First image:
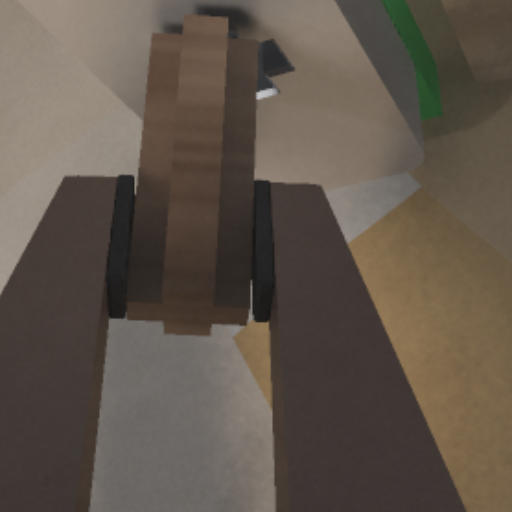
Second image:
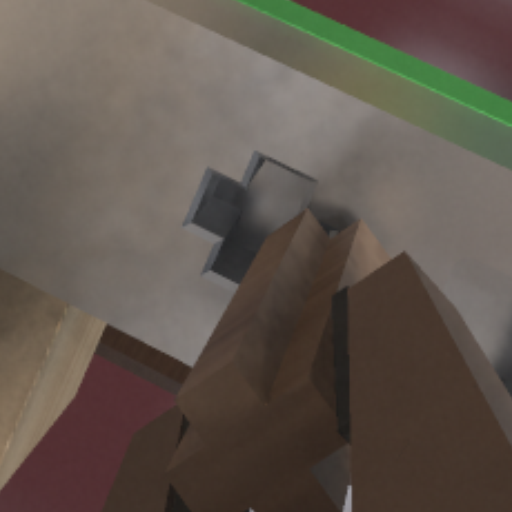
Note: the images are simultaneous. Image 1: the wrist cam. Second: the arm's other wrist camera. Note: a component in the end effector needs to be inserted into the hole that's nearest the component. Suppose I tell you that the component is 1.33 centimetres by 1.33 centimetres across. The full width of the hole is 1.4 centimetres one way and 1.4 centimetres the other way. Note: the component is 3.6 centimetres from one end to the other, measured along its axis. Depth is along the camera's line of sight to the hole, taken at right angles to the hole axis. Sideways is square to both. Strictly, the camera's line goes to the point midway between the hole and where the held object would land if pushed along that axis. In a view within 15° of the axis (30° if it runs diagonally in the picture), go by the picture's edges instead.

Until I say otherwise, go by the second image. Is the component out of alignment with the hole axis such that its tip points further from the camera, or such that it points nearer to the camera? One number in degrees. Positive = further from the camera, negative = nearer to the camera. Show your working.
If it were straight, the component would be seen about 24° from end-on
It's seen about 22° from end-on
Its rear end leans 24 - 22 = 2° nearer to the camera, so its tip points further from the camera
=> +2
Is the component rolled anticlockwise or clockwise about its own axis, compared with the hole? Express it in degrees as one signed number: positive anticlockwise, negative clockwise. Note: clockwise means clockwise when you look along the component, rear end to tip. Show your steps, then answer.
Across its tip, its midline runs from (287, 222) to (364, 327)
Matched to the hole, that would run from (267, 246) to (384, 303)
So it's rolled about 29° clockwise
=> -29
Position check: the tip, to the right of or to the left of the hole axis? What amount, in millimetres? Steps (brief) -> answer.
Tip at (325, 274), hole at (258, 228)
Gap along the axis ≈ 2.6 mm
Pushed straight in, it lands at (329, 265)
Its miss has a component of 79.4 px to the right
Scale that way ≈ 9.49 px/mm
Offset = 79.4 / 9.49 = 8.4 mm
=> Right, 8.4 mm
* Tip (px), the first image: (204, 49)
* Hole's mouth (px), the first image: (233, 69)
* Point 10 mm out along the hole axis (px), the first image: (232, 131)
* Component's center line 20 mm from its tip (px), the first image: (196, 186)
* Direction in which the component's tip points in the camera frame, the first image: [0.02, -0.88, 0.47]
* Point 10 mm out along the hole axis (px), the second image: (237, 264)
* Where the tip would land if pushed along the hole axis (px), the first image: (205, 33)
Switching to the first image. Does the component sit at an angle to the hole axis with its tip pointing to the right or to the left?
Right
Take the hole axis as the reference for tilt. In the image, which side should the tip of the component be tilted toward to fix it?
Left
